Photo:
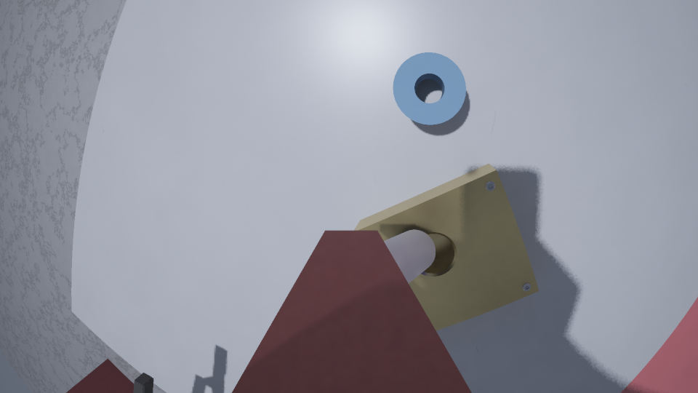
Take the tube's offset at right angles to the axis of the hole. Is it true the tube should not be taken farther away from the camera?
No
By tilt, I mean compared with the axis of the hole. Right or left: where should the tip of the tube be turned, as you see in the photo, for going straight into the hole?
left
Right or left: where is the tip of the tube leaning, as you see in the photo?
right
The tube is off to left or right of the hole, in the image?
Left
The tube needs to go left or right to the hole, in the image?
Right
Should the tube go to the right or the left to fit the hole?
It should go to the right.
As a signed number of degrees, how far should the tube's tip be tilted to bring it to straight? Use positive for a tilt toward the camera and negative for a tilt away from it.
+9°
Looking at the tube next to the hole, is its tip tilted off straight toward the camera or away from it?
Its tip is tilted off away from the camera.
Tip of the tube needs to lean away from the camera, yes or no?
No
